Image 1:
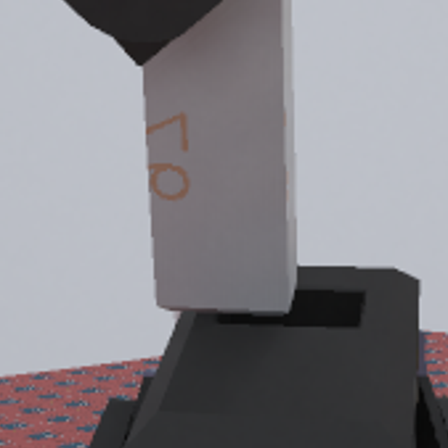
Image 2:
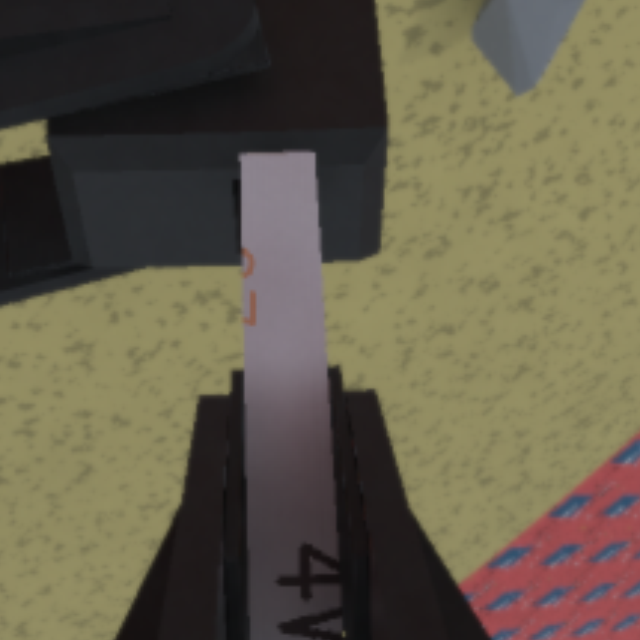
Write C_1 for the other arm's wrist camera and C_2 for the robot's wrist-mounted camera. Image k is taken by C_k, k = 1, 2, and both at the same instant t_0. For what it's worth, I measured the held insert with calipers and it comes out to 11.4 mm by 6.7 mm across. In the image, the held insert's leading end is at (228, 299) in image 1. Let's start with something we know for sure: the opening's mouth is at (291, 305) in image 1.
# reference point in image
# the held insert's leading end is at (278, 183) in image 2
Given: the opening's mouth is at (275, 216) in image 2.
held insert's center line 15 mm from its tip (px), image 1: (222, 141)
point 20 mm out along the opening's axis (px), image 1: (286, 88)
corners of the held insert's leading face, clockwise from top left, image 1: (178, 284), (288, 289), (281, 315), (167, 310)
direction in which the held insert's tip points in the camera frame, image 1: [0.02, 0.99, 0.15]
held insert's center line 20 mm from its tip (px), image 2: (285, 372)
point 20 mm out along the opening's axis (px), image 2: (282, 400)
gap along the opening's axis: 0 mm
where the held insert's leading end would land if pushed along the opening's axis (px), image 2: (278, 182)
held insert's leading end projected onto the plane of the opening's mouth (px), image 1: (228, 301)

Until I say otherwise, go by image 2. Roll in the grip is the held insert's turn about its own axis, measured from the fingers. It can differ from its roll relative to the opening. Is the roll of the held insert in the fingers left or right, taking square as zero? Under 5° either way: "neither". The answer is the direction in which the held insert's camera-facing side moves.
neither

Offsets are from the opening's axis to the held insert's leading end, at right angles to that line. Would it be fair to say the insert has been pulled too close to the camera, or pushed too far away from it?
pulled

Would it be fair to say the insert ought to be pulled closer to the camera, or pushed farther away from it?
pushed

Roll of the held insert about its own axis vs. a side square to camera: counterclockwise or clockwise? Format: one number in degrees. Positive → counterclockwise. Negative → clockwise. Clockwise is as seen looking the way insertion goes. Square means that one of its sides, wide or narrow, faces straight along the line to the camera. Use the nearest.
0

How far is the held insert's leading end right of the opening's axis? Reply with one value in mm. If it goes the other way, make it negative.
0

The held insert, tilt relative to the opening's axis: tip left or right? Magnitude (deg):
0°

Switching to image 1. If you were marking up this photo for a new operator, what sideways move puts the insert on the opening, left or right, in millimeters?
Right, 5 mm

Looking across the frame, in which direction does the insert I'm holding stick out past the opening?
To the left.
